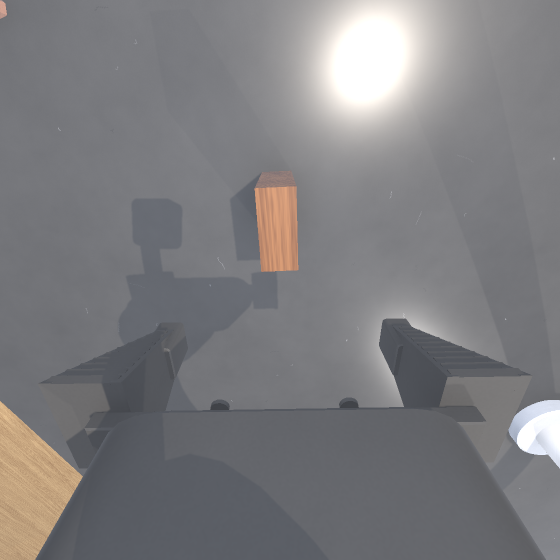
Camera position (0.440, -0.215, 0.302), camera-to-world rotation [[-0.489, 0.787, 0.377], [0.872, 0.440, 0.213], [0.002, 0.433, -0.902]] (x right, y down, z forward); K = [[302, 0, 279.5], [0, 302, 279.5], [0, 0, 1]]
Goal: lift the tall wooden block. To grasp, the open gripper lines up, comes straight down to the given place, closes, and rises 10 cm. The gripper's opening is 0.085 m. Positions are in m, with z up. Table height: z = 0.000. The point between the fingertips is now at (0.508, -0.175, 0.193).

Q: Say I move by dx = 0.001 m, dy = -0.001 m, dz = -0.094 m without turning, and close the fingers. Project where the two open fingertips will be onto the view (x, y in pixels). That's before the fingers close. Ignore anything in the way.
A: (221, 258) and (339, 255)

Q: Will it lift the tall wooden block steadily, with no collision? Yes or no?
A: No

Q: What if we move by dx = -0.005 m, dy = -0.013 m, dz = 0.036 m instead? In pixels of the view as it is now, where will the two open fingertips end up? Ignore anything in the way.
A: (122, 375) and (390, 370)

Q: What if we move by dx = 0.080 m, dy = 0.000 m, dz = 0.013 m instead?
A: (119, 466) and (289, 464)
